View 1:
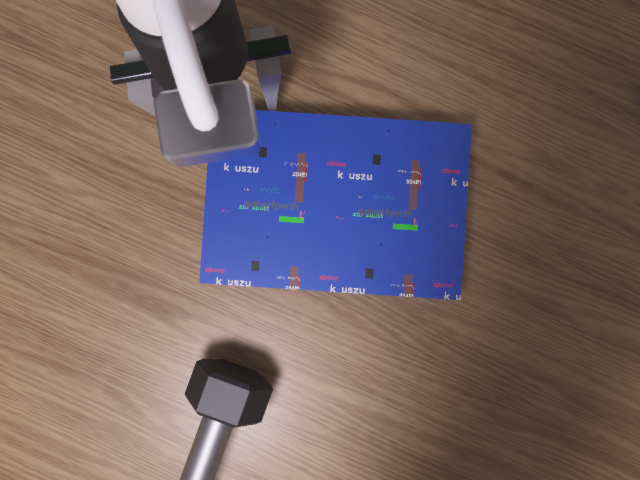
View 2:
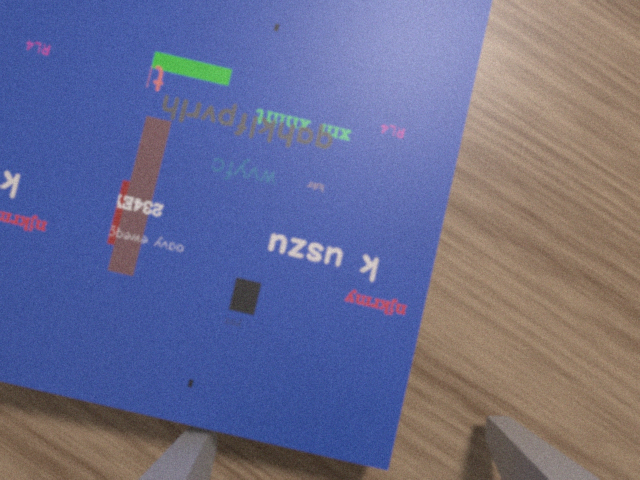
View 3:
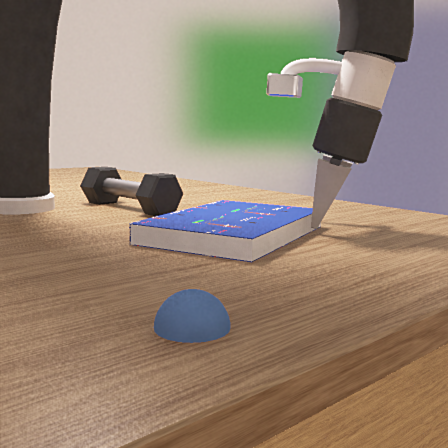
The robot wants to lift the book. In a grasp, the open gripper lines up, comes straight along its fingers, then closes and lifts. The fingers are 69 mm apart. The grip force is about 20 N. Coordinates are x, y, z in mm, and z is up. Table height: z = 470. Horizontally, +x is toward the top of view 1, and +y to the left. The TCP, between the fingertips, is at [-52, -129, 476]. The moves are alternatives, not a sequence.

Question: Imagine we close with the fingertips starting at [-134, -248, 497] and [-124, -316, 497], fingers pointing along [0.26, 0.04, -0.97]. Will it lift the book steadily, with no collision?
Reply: No.

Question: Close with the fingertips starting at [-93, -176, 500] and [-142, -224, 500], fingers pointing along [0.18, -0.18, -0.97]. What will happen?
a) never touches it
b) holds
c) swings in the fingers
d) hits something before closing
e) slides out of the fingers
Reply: a
